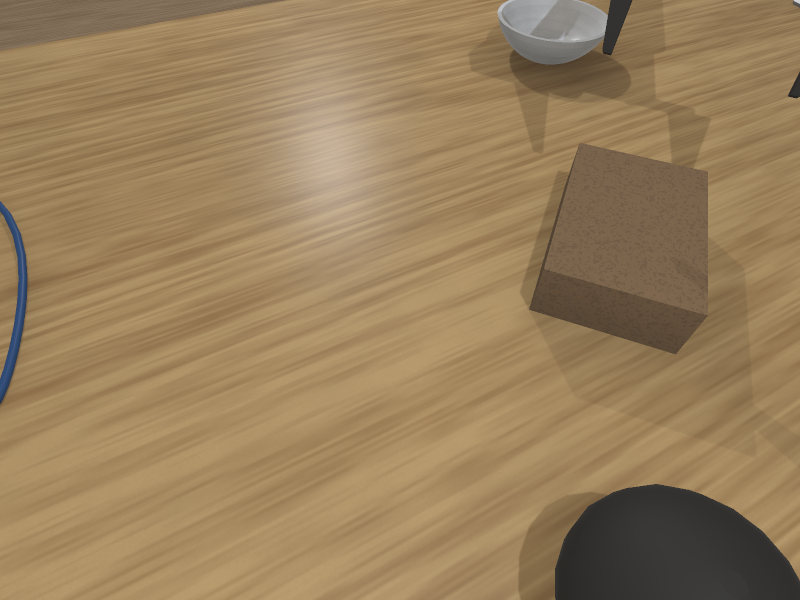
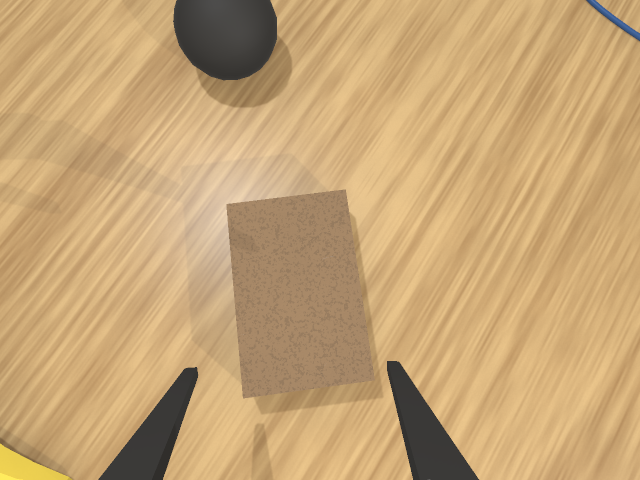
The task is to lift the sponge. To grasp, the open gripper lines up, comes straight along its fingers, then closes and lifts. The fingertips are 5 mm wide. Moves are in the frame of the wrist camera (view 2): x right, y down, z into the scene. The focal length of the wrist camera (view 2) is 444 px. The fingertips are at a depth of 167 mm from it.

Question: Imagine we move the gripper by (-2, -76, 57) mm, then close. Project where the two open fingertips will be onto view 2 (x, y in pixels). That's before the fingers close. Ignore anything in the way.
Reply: (224, 185) and (365, 181)

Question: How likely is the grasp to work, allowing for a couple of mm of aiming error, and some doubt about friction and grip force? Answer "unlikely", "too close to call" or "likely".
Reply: unlikely

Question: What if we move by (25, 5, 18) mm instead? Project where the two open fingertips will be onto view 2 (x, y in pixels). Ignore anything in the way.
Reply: (270, 369) and (440, 364)

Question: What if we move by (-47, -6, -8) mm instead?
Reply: (59, 361) and (258, 354)

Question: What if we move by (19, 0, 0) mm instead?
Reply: (247, 371) and (436, 365)

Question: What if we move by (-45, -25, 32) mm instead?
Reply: (115, 294) and (274, 289)
